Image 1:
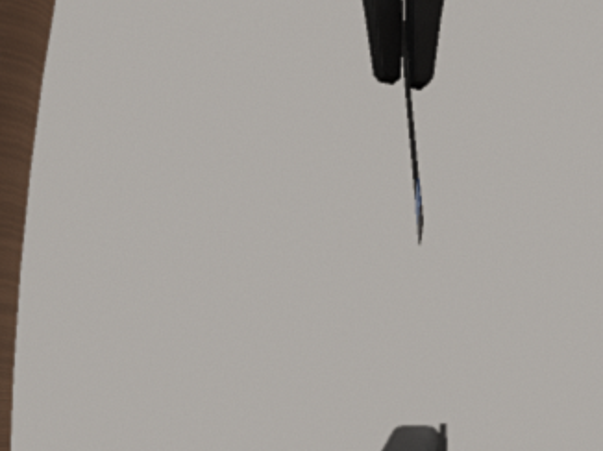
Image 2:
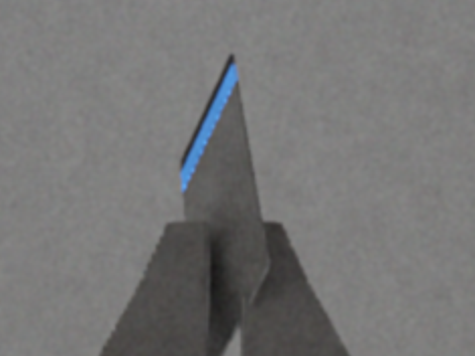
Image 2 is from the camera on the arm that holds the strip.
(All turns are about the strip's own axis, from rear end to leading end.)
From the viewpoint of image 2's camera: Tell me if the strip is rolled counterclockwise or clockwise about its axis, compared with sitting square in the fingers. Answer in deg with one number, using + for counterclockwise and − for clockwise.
-24
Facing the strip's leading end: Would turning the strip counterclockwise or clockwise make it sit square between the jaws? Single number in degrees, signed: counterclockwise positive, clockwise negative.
-24
